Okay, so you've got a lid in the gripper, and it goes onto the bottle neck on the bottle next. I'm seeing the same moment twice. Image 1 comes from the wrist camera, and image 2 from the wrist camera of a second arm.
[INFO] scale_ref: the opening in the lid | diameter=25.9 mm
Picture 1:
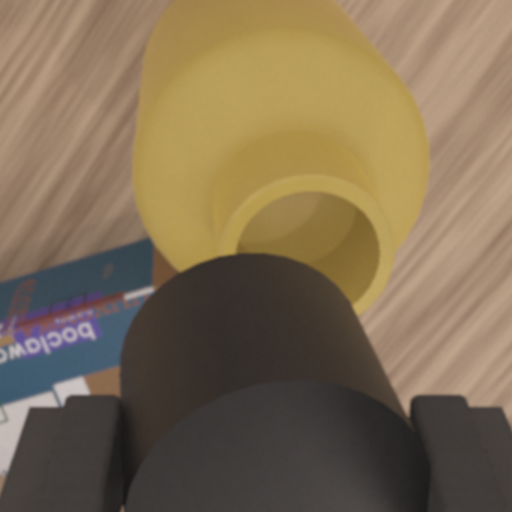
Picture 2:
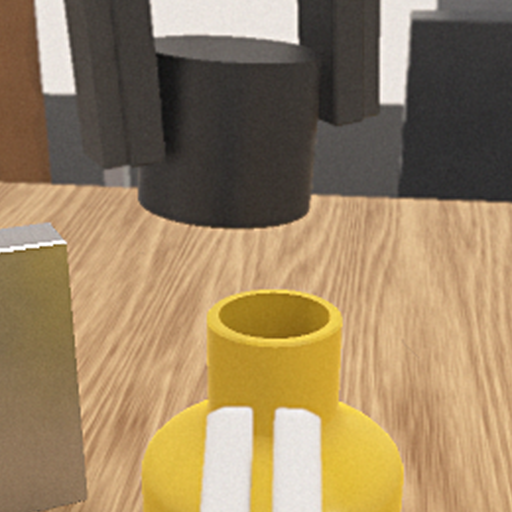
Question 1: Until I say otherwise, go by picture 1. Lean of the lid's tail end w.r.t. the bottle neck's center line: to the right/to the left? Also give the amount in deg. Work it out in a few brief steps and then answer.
Leading end at (243, 362)
20 mm back along its center line: (272, 476)
If it were straight, that would be at (258, 477)
The difference has a component of 13.9 px to the right
At about 10.26 px/mm, that's 13.9 / 10.26 = 1.4 mm
Its tail end leans asin(1.4 / 20) = 4° that way, so its leading end points to the left
So: Right, 4°
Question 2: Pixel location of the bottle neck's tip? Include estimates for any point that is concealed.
(307, 258)
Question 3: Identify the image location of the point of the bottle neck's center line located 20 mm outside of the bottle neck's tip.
(330, 333)
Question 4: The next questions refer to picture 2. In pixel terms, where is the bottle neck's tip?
(274, 314)
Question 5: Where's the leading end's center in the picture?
(224, 203)
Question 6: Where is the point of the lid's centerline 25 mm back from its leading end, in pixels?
(232, 50)
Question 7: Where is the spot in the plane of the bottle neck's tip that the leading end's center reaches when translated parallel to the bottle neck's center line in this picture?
(225, 329)
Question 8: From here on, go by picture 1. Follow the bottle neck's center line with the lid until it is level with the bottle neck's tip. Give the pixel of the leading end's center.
(231, 269)
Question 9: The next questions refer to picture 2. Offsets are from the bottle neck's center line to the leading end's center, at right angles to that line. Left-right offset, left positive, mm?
8.9 mm
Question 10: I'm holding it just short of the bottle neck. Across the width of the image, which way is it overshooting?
To the left.
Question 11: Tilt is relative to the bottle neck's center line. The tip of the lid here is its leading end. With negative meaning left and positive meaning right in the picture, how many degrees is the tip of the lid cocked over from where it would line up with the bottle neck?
-3°
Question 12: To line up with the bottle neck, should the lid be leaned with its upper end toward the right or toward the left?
Its upper end should be leaned toward the left.
